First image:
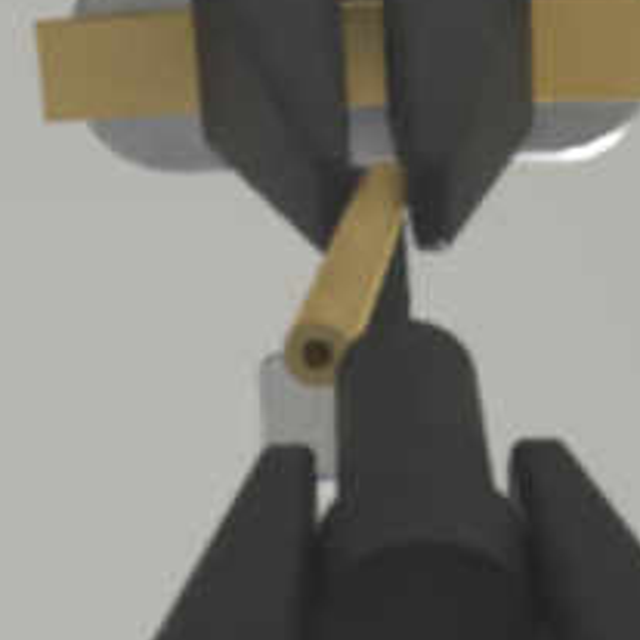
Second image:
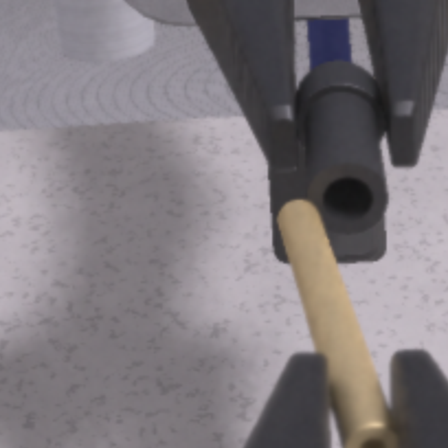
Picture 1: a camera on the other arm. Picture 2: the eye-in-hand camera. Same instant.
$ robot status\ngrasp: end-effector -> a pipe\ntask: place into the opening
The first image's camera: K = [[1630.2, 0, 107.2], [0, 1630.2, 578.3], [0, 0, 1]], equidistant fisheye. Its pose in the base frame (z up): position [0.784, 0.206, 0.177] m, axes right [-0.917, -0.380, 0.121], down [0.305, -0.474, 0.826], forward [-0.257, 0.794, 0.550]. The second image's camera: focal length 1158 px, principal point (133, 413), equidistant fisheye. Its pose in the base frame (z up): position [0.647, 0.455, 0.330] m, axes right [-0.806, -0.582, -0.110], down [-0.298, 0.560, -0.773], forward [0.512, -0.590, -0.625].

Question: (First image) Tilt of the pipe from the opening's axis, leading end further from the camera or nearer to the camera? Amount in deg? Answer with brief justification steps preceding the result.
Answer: Leading end at (317, 354)
50 mm back along its center line: (376, 211)
If it were straight, that would be at (318, 160)
The difference has a component of 50.8 px further from the camera
At about 7.99 px/mm, that's 50.8 / 7.99 = 6.4 mm
Its rear end leans asin(6.4 / 50) = 7° that way, so its leading end points nearer to the camera
Answer: Nearer, 7°
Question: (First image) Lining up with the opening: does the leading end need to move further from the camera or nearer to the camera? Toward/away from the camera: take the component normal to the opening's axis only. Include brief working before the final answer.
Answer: Leading end at (317, 354), opening at (406, 382)
Gap along the axis ≈ 1.4 mm
Pushed straight in, it lands at (317, 361)
Its miss has a component of 23.8 px nearer to the camera
Scale that way ≈ 10.09 px/mm
Offset = 23.8 / 10.09 = 2.4 mm
Answer: Further
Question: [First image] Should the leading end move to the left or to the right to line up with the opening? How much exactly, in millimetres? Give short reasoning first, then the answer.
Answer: Leading end at (317, 354), opening at (406, 382)
Gap along the axis ≈ 1.4 mm
Pushed straight in, it lands at (317, 361)
Its miss has a component of 88.2 px to the left
Scale that way ≈ 11.36 px/mm
Offset = 88.2 / 11.36 = 7.8 mm
Answer: Right, 7.8 mm
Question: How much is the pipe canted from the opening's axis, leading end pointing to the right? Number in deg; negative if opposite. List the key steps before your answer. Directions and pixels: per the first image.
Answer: Leading end at (317, 354)
50 mm back along its center line: (376, 211)
If it were straight, that would be at (318, 160)
The difference has a component of 54.9 px to the right
At about 8.6 px/mm, that's 54.9 / 8.6 = 6.4 mm
Its rear end leans asin(6.4 / 50) = 7° that way, so its leading end points to the left
Answer: -7
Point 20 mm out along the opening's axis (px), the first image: (397, 288)
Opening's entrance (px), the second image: (347, 199)
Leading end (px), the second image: (298, 218)
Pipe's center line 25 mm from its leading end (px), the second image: (321, 289)
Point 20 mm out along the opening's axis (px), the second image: (353, 269)
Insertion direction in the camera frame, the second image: [0.11, -0.64, 0.76]
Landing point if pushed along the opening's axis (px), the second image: (298, 214)
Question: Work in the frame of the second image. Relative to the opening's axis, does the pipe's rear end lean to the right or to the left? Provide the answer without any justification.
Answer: Right
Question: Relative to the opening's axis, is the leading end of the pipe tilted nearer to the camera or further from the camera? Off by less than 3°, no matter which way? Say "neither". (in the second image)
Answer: Further
